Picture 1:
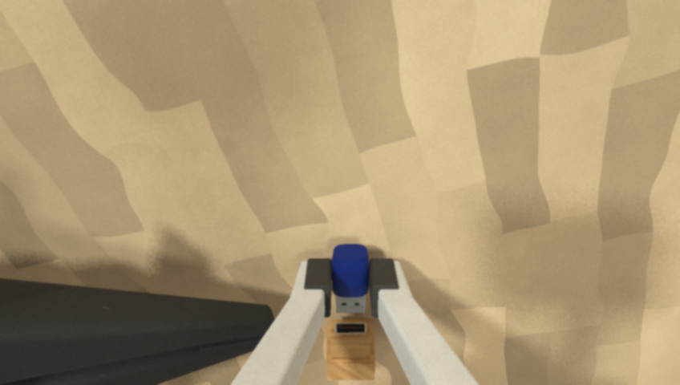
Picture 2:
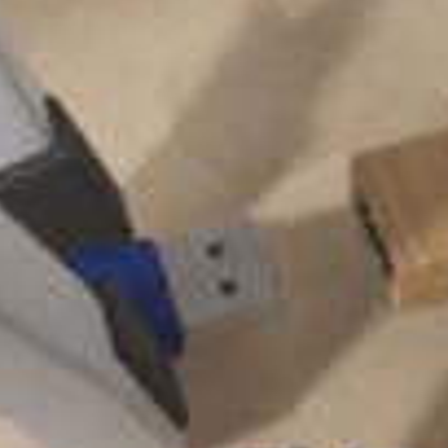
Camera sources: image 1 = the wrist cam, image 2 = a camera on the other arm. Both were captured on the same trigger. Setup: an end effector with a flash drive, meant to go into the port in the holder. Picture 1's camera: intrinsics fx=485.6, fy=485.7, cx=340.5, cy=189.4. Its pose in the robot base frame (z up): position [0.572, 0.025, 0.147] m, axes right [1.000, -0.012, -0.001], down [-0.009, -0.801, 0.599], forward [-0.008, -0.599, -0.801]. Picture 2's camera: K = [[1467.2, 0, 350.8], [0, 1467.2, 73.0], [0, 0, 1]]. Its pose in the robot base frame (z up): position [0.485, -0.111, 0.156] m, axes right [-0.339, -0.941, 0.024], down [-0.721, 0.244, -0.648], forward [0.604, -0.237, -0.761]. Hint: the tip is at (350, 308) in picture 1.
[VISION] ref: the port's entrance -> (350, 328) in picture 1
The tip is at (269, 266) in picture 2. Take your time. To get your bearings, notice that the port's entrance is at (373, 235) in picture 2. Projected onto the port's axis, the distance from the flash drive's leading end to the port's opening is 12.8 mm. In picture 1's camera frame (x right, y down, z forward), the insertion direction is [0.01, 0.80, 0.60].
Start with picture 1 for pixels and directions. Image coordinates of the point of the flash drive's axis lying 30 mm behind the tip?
(350, 257)
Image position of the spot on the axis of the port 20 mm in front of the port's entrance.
(350, 297)
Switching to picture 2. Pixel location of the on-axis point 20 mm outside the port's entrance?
(209, 283)
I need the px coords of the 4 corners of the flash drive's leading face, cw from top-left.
(253, 214), (285, 298), (286, 319), (254, 235)
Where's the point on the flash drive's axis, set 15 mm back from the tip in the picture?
(142, 302)
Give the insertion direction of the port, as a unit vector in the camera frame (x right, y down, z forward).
[0.94, -0.24, 0.24]
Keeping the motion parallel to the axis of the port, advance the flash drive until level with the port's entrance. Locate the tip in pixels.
(374, 236)
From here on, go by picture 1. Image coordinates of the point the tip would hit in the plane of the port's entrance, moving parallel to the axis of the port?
(350, 328)
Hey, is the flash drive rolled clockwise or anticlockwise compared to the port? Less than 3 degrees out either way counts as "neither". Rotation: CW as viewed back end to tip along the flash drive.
neither
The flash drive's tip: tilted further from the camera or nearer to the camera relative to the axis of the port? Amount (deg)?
0.0 degrees
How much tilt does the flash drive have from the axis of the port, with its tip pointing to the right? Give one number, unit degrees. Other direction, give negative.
0.0
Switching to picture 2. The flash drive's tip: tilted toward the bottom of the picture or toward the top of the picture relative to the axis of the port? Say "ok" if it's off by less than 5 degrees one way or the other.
ok
